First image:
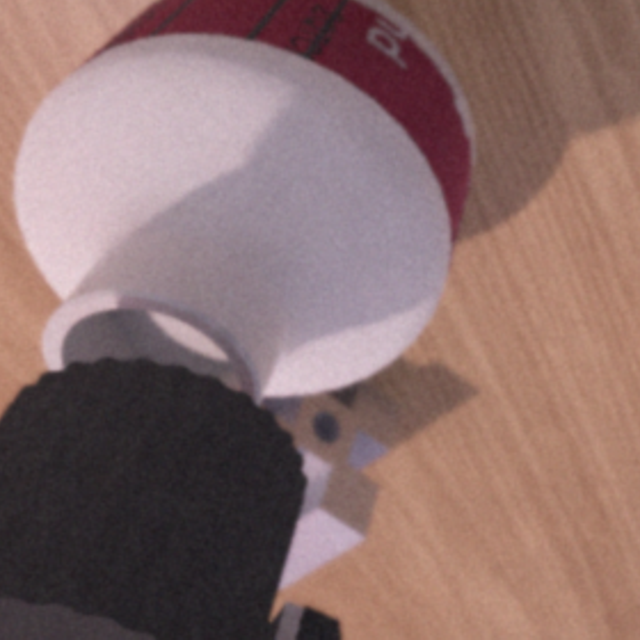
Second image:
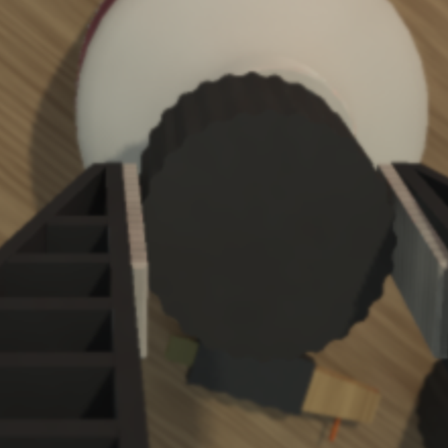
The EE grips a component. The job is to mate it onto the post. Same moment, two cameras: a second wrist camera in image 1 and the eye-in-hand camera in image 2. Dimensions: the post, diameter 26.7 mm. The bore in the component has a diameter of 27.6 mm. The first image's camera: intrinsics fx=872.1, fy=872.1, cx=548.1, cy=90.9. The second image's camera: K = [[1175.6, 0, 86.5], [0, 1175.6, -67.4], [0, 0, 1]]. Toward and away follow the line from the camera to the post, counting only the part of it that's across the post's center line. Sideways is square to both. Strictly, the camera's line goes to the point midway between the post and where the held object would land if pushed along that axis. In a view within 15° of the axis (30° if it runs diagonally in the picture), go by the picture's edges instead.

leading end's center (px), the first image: [157, 463]
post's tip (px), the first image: [150, 375]
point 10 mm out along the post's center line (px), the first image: [108, 445]
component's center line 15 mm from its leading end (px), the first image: [93, 599]
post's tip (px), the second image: [275, 149]
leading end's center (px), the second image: [249, 181]
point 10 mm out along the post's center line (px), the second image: [286, 165]
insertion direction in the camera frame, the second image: [0.00, -0.06, 1.00]
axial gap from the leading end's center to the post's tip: 11 mm
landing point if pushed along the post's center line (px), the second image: [239, 162]
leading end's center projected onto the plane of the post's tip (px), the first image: [199, 385]
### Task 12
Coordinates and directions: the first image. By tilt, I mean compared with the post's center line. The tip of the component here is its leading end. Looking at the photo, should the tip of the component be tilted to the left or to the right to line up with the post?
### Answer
To the right.
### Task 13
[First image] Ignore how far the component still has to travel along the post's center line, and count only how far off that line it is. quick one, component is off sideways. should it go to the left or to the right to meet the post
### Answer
to the left
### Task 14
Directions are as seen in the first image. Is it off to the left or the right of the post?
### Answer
right
